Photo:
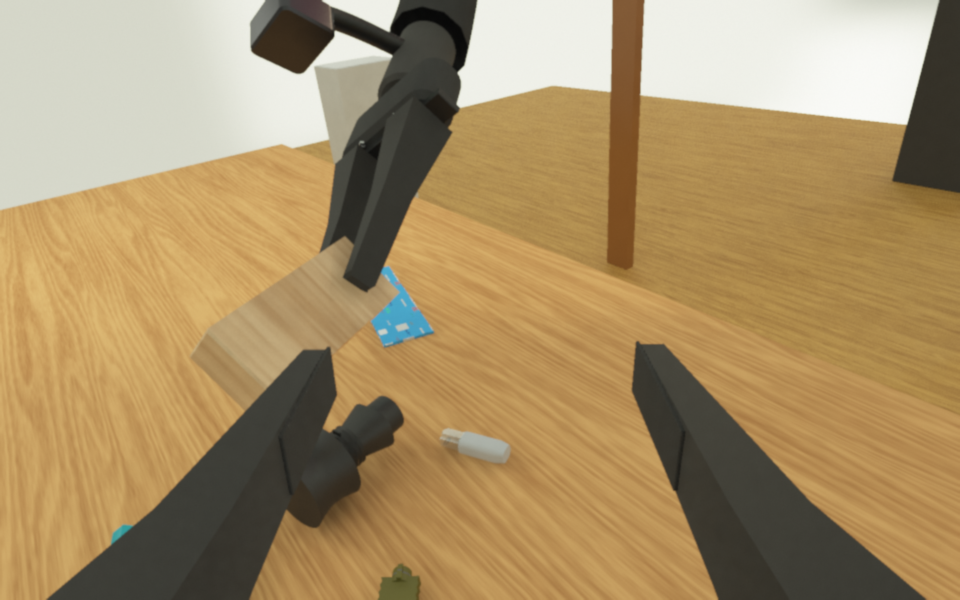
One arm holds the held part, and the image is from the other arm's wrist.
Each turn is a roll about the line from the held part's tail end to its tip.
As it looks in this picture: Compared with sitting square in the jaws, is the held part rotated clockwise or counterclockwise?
Counterclockwise

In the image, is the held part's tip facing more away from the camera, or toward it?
Toward
